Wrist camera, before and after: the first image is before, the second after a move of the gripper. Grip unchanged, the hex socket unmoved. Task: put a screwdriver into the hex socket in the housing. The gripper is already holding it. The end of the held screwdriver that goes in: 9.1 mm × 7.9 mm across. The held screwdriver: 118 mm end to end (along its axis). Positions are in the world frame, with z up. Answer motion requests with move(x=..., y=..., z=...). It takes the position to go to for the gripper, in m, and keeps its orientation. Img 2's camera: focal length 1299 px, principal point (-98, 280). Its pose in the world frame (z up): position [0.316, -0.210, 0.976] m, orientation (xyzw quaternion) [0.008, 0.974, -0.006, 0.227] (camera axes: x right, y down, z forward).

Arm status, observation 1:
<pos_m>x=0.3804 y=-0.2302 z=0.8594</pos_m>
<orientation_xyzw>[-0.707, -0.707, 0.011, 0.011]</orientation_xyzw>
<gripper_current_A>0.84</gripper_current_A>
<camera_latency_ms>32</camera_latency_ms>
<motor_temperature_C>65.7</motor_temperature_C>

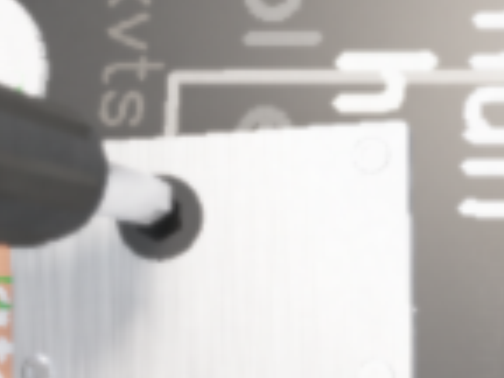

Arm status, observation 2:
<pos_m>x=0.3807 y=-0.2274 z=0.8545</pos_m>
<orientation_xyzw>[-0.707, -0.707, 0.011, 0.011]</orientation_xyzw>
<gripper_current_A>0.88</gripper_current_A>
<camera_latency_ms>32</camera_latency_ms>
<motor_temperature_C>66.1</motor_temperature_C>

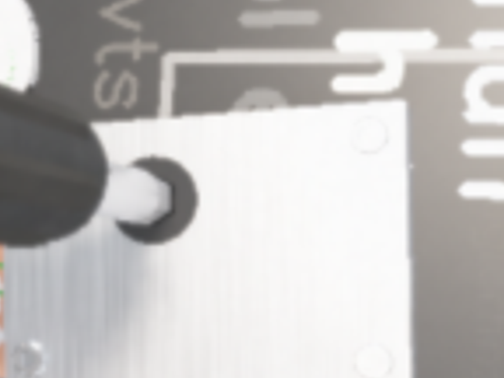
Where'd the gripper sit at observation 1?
x=0.3804 y=-0.2302 z=0.8594
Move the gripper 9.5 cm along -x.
move(x=0.2857, y=-0.2274, z=0.8545)
